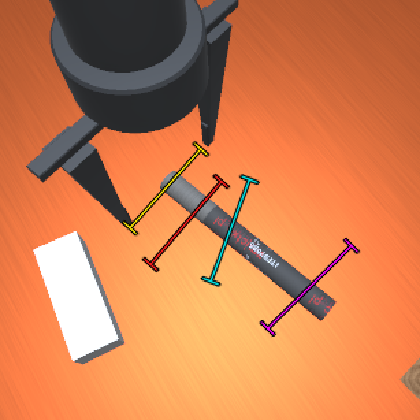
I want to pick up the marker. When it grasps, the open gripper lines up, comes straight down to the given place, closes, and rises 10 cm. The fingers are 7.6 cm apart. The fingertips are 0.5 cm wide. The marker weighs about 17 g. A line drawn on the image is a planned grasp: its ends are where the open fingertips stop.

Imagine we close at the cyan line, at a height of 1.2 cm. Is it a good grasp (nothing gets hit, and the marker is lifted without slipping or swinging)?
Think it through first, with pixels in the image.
Open fingertips: [210, 281] and [249, 179]
Way in: clear.
The fingers overlap it by 0.4 cm from their tips.
They meet a corner or a slope.
That's too steep for friction to hold.
Answer: No.
